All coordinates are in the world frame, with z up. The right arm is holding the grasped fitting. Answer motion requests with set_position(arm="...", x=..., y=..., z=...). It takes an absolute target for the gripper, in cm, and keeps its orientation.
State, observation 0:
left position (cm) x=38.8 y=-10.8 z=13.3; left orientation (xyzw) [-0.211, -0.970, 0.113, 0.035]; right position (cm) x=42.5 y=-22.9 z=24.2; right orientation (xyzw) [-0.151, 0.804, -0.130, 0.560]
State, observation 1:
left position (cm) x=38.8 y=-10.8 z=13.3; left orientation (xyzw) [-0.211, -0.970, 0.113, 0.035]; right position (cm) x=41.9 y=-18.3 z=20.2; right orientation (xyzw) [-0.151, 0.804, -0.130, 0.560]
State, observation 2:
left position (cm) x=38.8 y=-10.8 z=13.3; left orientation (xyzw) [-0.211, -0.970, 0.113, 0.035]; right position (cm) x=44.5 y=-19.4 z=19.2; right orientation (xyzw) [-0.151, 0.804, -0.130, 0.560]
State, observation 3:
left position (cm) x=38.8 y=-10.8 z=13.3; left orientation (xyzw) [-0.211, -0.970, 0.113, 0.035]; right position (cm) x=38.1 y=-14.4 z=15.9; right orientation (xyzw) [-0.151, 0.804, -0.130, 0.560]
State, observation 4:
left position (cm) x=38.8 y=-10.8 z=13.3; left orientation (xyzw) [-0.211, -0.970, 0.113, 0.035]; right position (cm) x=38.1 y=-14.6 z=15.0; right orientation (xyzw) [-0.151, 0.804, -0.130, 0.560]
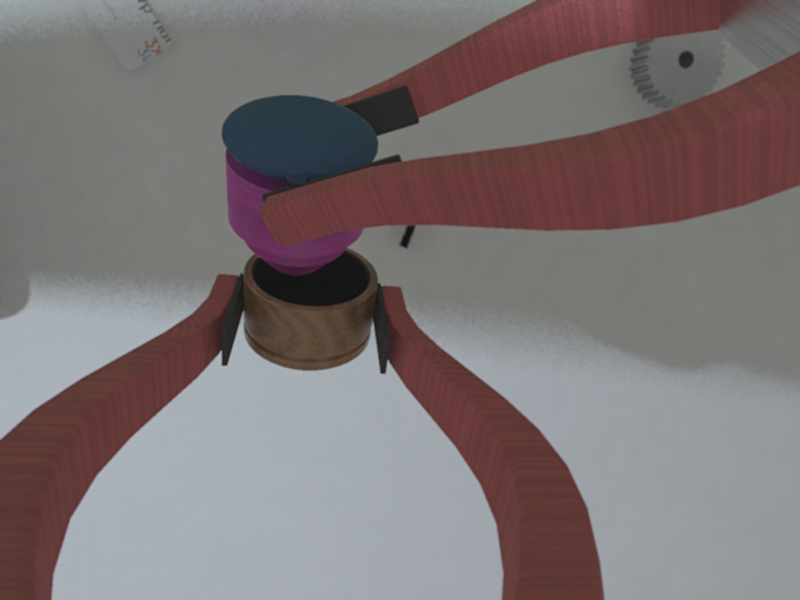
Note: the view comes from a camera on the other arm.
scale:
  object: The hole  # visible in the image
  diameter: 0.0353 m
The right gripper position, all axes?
x=38.1 y=-14.6 z=15.0
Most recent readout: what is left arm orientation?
[-0.211, -0.970, 0.113, 0.035]
